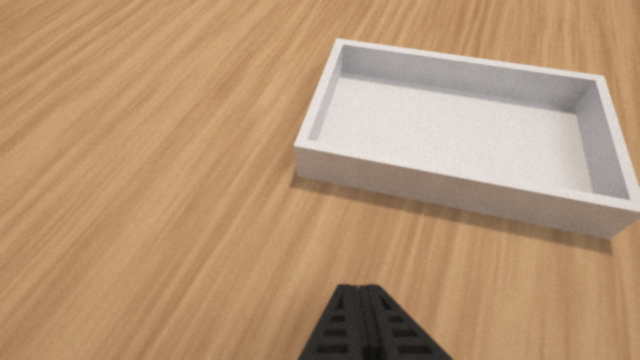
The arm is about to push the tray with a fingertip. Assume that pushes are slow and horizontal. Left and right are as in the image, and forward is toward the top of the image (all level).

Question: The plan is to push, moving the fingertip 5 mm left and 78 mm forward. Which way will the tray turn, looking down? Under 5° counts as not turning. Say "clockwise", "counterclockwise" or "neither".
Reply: clockwise
